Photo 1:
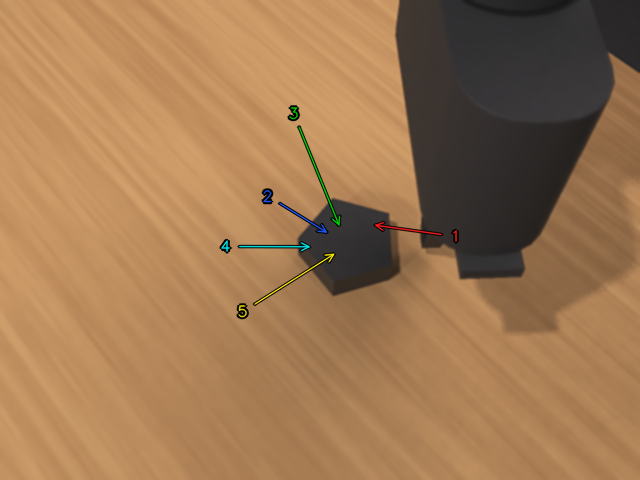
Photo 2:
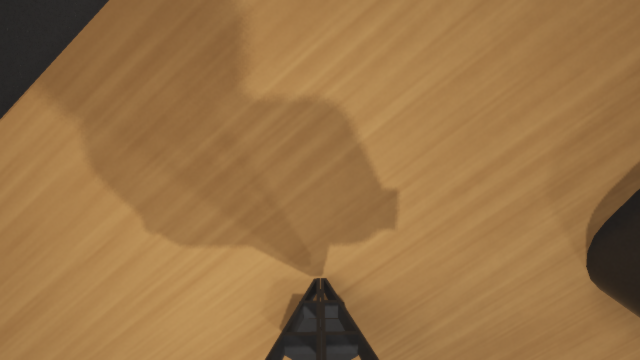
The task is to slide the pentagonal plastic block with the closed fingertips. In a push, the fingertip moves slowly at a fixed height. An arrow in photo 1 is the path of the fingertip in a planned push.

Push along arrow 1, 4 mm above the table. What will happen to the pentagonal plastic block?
It slides, and turns counterclockwise by about 15° (seen from above).
